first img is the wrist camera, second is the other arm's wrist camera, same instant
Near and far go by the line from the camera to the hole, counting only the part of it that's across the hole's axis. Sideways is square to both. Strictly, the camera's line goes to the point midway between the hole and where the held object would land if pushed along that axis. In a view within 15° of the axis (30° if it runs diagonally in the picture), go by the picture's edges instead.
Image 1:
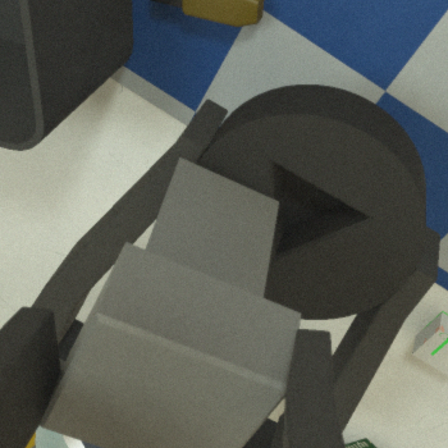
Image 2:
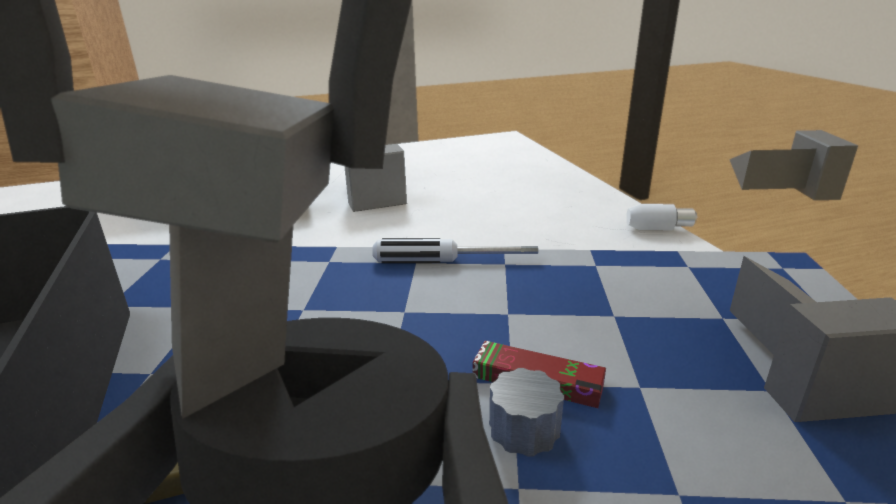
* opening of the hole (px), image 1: (305, 214)
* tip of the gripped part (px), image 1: (217, 201)
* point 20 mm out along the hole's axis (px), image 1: (293, 256)
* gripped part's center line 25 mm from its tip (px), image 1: (200, 263)
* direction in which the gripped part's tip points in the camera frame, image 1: [0.05, -0.58, 0.81]
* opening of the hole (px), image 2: (315, 365)
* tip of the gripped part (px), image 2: (214, 373)
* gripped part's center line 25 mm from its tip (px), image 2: (215, 284)
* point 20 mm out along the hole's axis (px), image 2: (312, 296)
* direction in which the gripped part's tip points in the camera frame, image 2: [-0.17, 0.91, 0.38]
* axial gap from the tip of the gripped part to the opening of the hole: 1.4 mm
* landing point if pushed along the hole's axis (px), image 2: (215, 379)
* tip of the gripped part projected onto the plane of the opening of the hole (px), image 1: (219, 198)
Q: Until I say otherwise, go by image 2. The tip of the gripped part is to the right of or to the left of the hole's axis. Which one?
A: left
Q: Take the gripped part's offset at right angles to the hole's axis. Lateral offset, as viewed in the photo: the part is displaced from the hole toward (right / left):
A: Left
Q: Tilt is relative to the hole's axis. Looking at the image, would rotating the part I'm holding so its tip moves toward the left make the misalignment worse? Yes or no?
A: Yes
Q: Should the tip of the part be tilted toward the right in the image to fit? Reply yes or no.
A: yes
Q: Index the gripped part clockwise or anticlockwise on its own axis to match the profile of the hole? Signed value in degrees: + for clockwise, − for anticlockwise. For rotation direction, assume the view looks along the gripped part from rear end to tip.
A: 2
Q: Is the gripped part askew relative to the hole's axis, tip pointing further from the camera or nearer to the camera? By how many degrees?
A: further, 7 deg
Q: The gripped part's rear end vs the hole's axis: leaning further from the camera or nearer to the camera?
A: nearer
